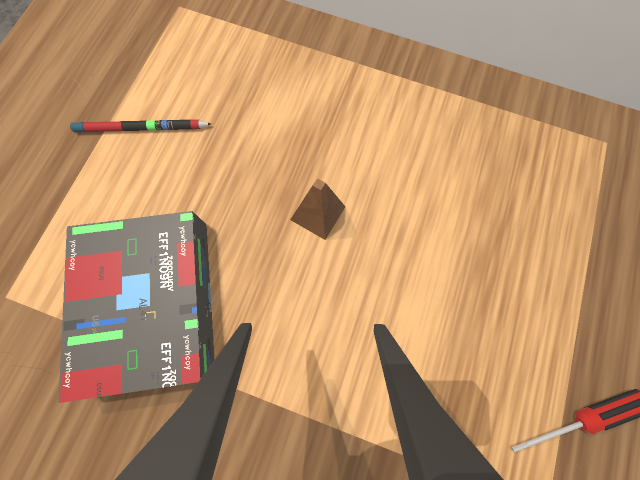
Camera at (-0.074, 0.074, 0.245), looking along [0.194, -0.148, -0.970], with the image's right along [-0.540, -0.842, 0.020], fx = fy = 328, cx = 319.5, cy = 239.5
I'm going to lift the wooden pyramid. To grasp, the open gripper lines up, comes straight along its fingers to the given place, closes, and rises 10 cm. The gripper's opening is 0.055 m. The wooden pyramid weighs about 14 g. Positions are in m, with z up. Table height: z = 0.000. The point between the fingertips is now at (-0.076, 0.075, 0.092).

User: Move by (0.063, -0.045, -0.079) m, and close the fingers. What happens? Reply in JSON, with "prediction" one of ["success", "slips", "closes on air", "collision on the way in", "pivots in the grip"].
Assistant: {"prediction": "slips"}

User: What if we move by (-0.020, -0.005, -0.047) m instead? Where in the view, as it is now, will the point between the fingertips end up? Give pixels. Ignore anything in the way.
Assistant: (338, 350)

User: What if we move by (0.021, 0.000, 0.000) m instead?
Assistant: (288, 287)

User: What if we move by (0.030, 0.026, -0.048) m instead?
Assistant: (249, 306)

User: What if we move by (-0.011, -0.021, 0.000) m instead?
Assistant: (365, 322)
